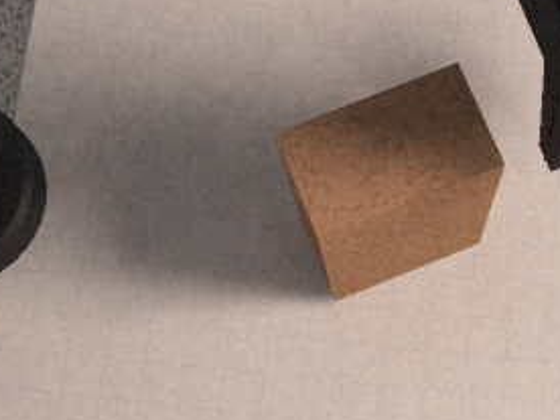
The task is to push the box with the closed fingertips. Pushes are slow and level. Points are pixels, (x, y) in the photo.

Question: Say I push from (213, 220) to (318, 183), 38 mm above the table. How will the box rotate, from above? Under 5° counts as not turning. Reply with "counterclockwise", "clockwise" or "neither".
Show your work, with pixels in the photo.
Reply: In the photo, it goes mostly right.
The center of mass is at (389, 195). Projected to the push's height, it's at (389, 204).
The push's line passes above the center of mass.
Pushing right, above the center of mass, turns it clockwise.
Answer: clockwise
